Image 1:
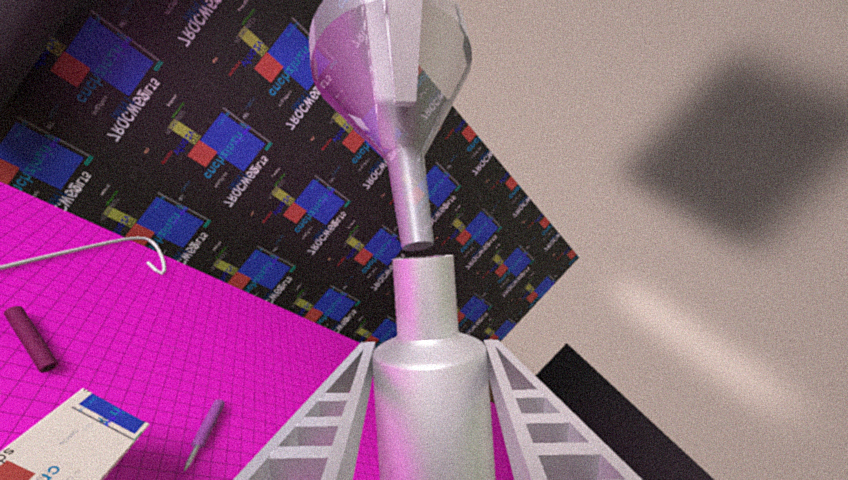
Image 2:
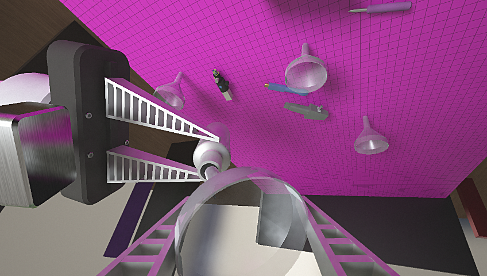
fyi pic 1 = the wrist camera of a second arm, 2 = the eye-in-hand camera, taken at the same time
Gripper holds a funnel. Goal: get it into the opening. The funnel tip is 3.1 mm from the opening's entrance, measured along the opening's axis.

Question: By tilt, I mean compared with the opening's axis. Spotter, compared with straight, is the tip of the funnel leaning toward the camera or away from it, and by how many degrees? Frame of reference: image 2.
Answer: Away from the camera, 5°

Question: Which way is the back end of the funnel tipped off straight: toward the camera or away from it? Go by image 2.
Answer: The back end is tipped toward the camera.

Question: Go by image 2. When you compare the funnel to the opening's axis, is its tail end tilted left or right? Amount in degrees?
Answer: right, 15°

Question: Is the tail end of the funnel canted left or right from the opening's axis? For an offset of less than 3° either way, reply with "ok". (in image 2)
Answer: right

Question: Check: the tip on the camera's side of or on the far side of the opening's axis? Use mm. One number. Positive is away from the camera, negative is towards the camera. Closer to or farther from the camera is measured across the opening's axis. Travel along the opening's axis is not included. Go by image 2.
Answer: -1
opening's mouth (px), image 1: [422, 257]
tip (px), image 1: [417, 246]
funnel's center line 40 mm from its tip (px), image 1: [400, 122]
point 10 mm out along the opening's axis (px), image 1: [420, 220]
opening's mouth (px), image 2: [209, 171]
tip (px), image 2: [211, 172]
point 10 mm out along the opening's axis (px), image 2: [208, 178]
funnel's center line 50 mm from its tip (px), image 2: [234, 214]
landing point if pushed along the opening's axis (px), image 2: [211, 170]
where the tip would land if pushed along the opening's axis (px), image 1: [418, 257]
